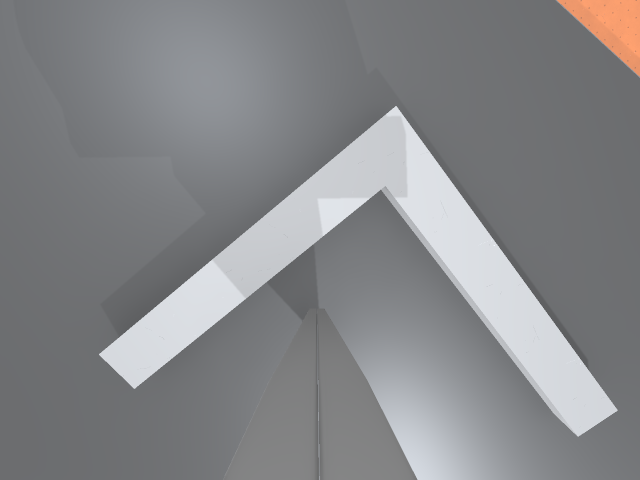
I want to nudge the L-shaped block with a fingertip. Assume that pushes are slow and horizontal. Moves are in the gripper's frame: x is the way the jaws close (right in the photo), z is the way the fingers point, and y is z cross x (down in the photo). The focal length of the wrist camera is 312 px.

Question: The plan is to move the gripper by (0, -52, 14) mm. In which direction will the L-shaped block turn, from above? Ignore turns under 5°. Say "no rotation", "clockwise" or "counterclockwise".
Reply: clockwise
